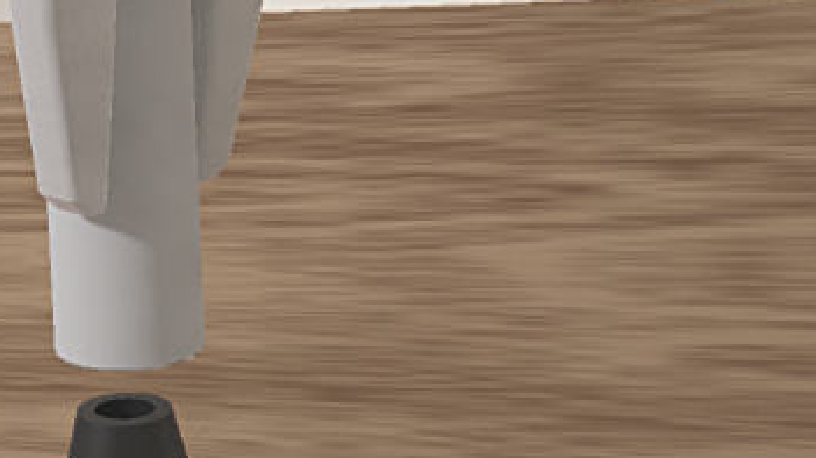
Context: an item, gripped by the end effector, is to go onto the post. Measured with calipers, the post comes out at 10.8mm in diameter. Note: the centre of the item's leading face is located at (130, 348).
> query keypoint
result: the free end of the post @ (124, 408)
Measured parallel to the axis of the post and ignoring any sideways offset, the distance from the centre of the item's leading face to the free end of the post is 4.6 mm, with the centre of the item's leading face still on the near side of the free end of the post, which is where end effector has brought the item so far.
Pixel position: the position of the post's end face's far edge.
(124, 392)
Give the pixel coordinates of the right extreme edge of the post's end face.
(172, 406)
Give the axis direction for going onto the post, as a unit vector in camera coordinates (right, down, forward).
[0.05, 0.99, 0.09]
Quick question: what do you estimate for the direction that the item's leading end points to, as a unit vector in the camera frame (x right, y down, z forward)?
[0.05, 0.99, 0.09]
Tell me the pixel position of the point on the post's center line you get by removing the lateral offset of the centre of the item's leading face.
(122, 357)
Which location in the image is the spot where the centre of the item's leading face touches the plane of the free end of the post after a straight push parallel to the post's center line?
(132, 398)
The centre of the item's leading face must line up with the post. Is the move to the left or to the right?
left
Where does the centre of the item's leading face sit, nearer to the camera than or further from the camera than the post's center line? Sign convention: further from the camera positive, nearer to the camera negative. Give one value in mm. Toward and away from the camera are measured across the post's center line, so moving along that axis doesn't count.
3
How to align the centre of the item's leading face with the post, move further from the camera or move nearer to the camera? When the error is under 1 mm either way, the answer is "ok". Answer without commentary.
nearer
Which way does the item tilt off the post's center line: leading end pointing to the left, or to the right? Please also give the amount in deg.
0°
